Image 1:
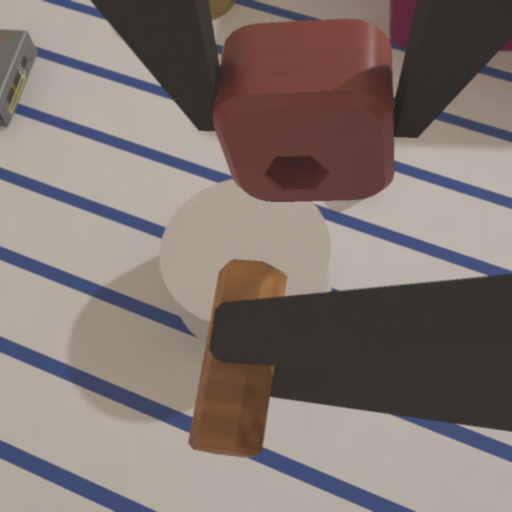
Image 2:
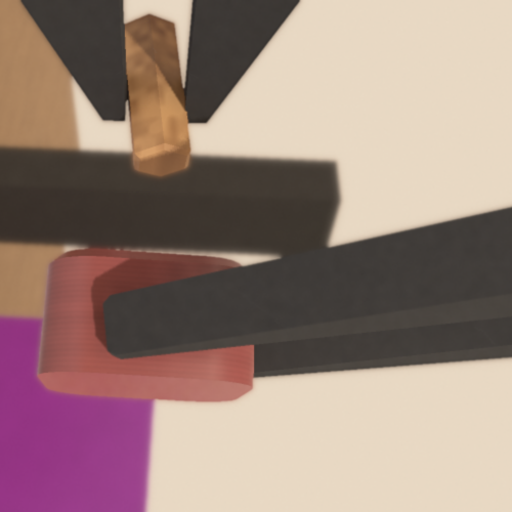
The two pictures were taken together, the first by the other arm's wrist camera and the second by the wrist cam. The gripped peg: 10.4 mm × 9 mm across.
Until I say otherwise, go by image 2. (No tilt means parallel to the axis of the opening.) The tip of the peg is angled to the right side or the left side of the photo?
It is angled to the right side.
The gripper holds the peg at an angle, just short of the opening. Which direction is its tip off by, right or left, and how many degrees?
Right, 8.3 degrees
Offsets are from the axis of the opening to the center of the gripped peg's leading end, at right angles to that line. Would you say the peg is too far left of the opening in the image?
No
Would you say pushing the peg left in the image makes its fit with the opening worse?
No
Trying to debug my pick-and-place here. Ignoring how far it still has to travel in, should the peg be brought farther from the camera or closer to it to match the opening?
Closer
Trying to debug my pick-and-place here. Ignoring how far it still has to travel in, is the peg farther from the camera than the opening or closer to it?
Farther
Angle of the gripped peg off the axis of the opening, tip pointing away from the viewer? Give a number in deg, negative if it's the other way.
-5.7
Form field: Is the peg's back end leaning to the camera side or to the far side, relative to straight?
The back end leans 5.7° to the far side.
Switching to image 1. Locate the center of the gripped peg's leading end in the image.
[253, 269]
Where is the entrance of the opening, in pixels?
[297, 174]
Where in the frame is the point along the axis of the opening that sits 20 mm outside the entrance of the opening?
[290, 281]
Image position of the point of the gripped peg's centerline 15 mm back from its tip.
[237, 369]
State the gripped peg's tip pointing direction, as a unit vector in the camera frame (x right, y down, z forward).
[0.12, -0.93, 0.34]
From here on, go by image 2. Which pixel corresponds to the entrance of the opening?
[120, 278]
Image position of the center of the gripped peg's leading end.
[162, 163]
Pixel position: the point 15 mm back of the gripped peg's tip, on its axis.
[153, 85]
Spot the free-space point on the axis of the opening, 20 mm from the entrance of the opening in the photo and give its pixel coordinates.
[129, 152]
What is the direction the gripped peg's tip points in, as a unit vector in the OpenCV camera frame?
[0.10, 0.93, -0.37]
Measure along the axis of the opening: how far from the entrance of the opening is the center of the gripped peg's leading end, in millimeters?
20.6 mm
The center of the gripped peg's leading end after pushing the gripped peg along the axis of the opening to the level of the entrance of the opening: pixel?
[155, 288]
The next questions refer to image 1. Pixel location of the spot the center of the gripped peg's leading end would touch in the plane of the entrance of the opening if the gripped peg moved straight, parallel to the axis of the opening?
[264, 156]
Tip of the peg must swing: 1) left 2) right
1
